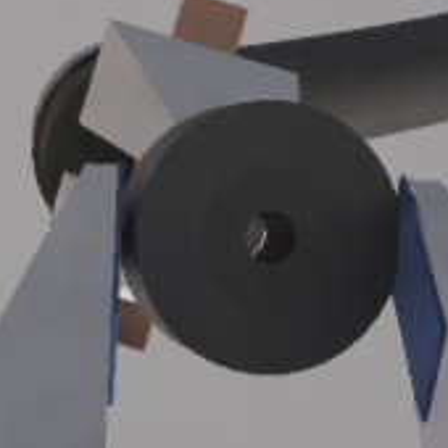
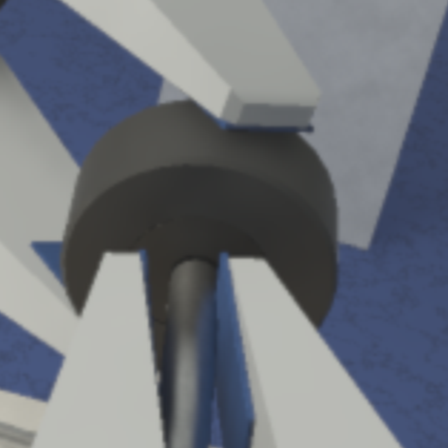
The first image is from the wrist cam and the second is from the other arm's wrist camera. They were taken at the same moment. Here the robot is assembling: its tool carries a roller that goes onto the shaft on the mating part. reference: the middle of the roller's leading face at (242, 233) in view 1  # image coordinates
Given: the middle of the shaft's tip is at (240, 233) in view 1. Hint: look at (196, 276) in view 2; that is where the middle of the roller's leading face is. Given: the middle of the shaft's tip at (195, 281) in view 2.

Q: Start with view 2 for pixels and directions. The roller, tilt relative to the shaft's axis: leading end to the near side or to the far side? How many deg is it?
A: 4 degrees to the far side
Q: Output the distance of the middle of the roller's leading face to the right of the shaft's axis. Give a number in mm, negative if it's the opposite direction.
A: 0
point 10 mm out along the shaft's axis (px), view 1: (253, 235)
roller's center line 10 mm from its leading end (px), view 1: (259, 235)
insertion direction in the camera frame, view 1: [-0.07, 0.02, 1.00]
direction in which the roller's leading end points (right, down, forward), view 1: [-0.15, 0.01, 0.99]
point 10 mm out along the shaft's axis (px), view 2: (198, 245)
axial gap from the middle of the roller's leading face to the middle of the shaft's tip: 2 mm
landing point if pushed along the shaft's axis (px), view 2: (196, 282)
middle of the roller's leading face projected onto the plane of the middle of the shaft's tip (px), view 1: (240, 232)
